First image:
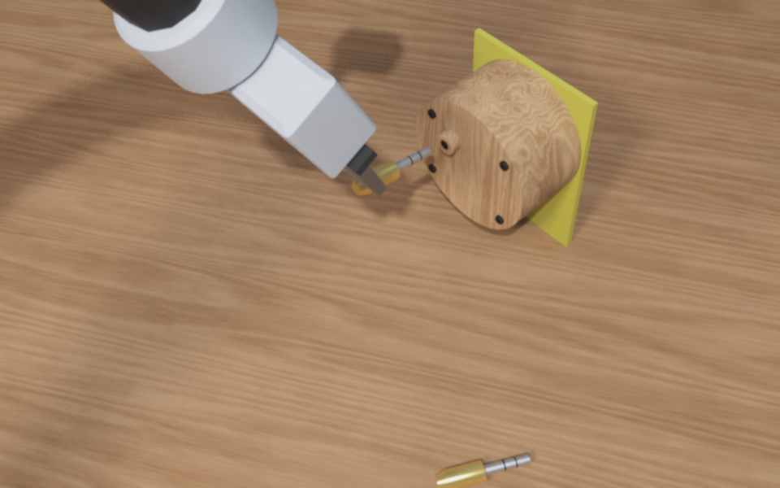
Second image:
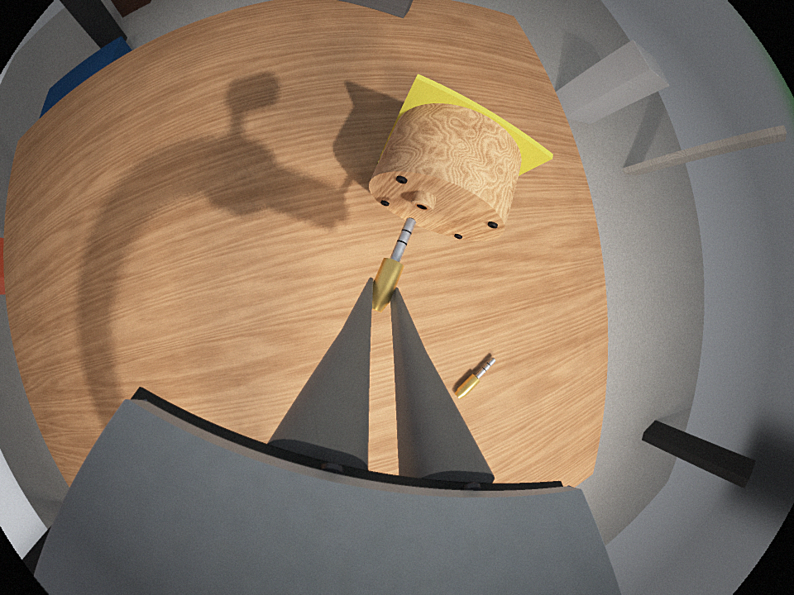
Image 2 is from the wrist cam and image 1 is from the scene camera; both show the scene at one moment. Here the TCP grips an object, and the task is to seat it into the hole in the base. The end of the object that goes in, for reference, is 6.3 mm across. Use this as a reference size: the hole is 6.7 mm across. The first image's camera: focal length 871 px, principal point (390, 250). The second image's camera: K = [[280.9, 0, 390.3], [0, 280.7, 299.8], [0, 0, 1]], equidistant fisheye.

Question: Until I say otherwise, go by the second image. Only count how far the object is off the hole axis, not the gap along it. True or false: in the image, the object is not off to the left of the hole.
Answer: False
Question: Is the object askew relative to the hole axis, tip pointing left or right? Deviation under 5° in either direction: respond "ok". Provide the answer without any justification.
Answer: ok
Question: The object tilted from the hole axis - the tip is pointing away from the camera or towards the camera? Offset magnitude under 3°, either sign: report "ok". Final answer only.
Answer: away
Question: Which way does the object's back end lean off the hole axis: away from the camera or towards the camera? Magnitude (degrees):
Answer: towards, 7°
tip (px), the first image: (429, 150)
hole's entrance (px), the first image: (444, 144)
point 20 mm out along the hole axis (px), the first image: (421, 160)
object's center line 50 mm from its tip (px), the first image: (368, 182)
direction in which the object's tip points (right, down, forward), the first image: [0.78, -0.45, 0.44]
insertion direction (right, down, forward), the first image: [0.74, -0.55, 0.38]
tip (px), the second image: (411, 219)
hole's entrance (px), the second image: (421, 206)
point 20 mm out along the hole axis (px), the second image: (411, 235)
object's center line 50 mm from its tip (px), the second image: (380, 294)
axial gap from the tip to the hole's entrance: 10 mm
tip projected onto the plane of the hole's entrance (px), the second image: (417, 204)
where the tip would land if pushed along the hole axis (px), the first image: (441, 142)
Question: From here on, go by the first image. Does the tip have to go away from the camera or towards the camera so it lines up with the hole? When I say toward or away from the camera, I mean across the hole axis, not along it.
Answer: towards
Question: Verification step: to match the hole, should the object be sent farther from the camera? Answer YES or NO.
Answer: NO
